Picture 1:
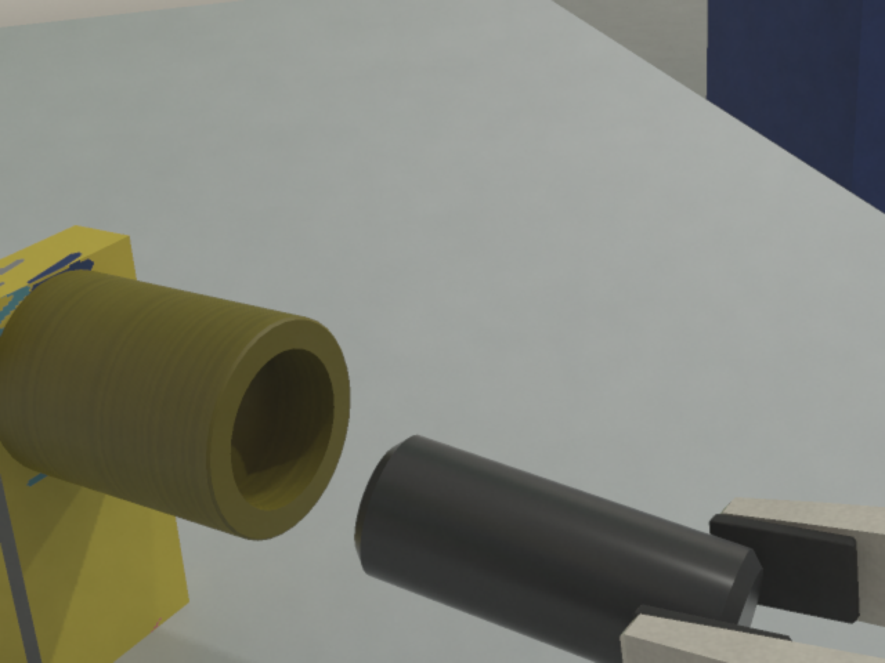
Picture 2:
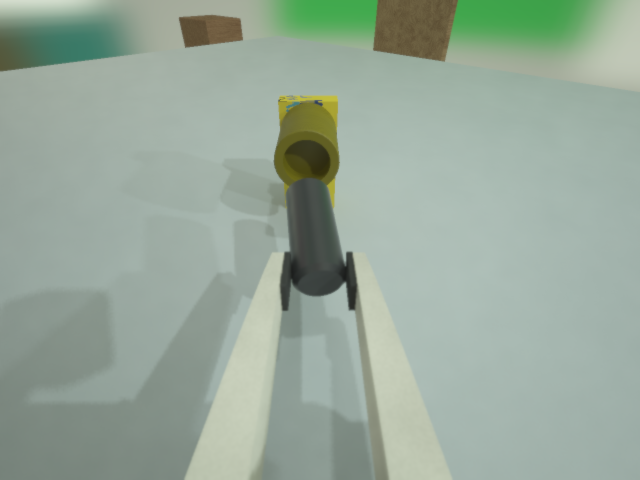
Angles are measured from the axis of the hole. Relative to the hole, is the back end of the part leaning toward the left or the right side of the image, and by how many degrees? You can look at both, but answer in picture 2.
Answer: Toward the right side, 7 degrees
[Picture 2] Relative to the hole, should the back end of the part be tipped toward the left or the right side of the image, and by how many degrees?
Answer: Toward the left side, 7 degrees
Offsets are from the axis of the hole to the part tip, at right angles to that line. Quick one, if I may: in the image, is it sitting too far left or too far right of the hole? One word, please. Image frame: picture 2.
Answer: right
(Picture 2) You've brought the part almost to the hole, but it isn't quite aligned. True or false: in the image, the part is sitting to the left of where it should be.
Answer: False
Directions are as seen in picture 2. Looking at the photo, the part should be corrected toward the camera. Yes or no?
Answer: Yes
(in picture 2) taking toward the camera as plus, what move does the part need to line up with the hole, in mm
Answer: +7.7 mm
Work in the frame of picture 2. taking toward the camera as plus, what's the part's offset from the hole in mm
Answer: -7.7 mm
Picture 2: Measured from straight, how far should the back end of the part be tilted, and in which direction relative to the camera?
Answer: 9°, toward the camera
